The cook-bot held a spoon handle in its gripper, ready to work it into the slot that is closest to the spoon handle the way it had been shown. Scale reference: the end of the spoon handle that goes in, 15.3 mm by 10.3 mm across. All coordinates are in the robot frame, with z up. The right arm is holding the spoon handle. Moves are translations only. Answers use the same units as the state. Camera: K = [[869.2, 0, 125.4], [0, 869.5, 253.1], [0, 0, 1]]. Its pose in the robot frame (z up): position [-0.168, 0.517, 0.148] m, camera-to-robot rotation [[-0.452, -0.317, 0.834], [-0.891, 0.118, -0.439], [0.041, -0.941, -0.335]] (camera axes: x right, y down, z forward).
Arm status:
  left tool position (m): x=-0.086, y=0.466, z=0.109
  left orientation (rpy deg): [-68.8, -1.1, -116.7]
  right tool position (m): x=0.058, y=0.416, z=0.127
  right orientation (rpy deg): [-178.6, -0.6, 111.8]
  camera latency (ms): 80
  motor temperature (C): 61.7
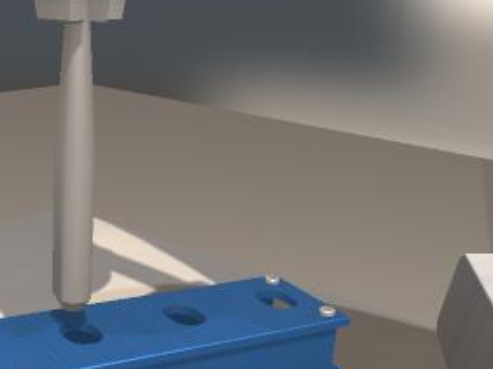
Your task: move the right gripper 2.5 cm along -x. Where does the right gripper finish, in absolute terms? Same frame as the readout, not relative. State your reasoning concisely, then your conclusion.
Now at x=0.058, y=0.416, z=0.127
Move by x=-0.025, y=0.000, z=0.000
x: 0.058 - 0.025 = 0.033
y: 0.416 + 0.000 = 0.416
z: 0.127 + 0.000 = 0.127
Answer: x=0.033, y=0.416, z=0.127
